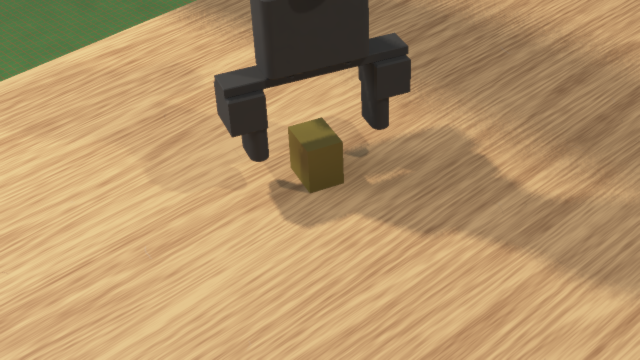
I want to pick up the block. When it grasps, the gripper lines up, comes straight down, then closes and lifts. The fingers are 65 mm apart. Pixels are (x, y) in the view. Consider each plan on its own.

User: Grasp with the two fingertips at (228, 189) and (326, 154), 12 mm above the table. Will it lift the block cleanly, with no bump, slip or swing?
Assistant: No

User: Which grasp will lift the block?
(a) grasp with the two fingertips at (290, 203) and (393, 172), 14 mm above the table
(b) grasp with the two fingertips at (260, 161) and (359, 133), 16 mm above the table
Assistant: (b)

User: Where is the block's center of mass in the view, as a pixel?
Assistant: (315, 155)

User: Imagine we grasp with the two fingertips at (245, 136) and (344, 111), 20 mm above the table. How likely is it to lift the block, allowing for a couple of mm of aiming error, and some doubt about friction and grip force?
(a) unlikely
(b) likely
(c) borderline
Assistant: a

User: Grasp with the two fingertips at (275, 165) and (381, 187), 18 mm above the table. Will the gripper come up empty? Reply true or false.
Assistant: true

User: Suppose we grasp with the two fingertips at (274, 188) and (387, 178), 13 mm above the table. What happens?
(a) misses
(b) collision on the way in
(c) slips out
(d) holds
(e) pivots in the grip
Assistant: c

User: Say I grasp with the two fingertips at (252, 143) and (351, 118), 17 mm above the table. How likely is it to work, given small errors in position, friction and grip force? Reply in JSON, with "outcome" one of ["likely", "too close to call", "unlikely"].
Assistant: {"outcome": "too close to call"}
